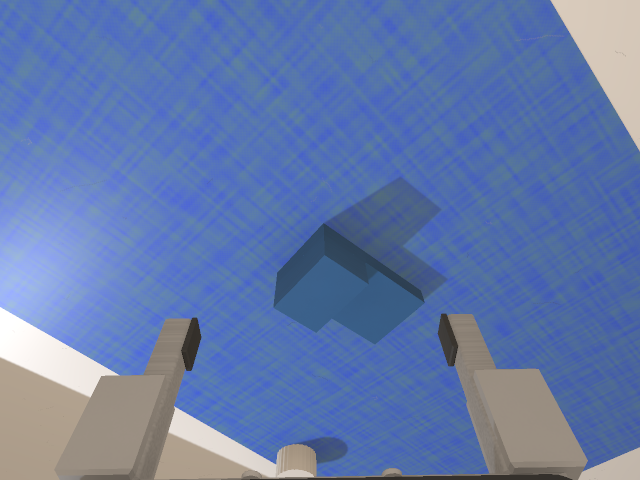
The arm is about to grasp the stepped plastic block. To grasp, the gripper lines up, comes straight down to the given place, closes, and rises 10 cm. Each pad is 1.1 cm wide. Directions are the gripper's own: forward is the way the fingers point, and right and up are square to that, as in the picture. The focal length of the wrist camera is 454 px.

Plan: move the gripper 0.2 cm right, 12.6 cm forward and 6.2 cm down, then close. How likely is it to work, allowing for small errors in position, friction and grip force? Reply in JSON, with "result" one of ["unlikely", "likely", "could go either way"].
{"result": "could go either way"}
